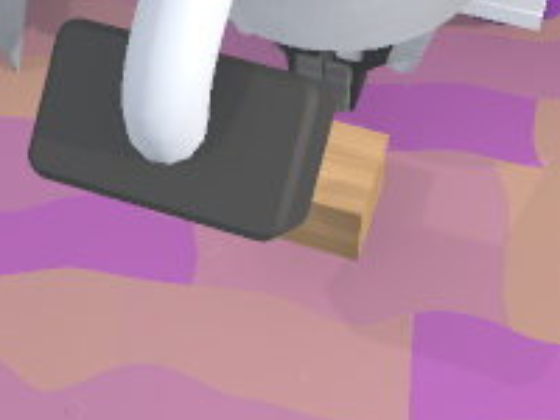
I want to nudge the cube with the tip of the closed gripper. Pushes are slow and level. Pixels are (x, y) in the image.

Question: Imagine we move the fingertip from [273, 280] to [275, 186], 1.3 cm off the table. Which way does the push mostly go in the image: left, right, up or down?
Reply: up

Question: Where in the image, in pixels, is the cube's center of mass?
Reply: [327, 186]

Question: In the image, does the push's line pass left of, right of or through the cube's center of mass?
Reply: Left of it

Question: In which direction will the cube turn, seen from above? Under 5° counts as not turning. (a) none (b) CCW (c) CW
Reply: c
